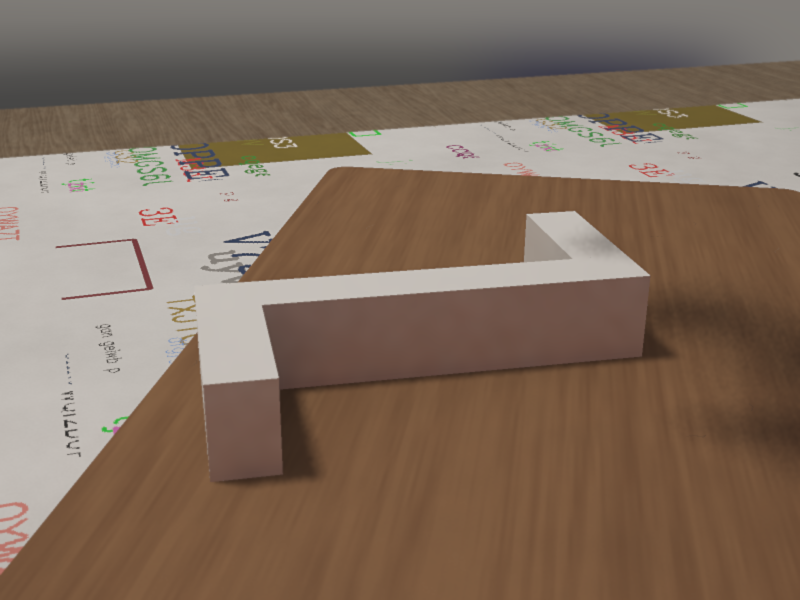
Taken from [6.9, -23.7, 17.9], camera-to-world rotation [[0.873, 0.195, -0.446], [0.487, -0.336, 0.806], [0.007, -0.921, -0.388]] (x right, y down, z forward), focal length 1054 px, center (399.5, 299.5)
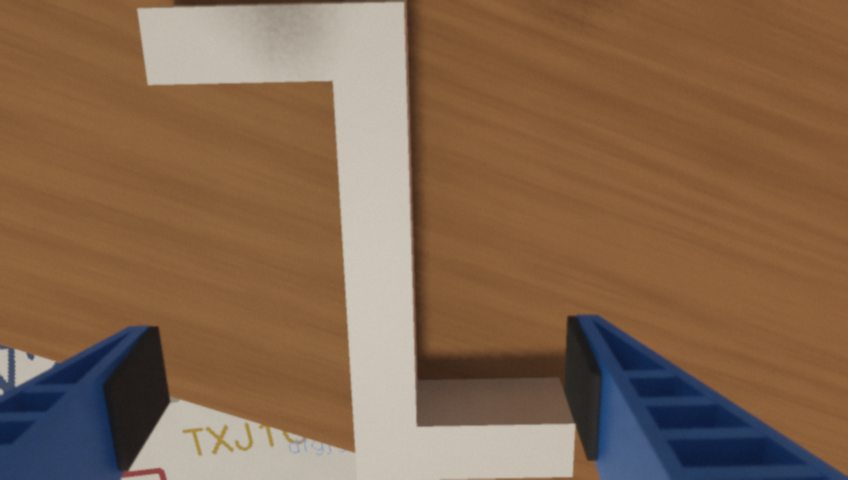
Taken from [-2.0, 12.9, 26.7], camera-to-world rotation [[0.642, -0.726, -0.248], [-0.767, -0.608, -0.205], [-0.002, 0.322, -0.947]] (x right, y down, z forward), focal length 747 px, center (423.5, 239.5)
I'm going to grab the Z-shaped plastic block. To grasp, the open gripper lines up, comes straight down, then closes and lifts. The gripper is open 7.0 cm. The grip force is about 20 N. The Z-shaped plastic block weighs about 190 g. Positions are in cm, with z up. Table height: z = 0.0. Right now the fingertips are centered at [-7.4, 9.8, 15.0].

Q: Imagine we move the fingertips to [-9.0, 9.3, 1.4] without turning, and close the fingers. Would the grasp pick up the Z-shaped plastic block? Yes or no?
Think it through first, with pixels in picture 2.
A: Open fingertips: [276, 220] and [474, 215]
Their height above the table: 1.4 cm
Way in: clear.
The fingers overlap it by 2.0 cm from their tips.
Width at the pads: 2.2 cm
Once gripped, the pads press on it head-on.
Weight: about 190 g
Center of mass: [380, 250], 1.1 cm horizontally from the middle of where it's gripped
The pads can hold that.
Answer: Yes

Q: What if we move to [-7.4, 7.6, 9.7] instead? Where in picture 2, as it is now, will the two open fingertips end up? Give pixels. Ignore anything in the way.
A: [310, 313] and [592, 306]

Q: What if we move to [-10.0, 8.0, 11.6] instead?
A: [215, 416] and [519, 409]
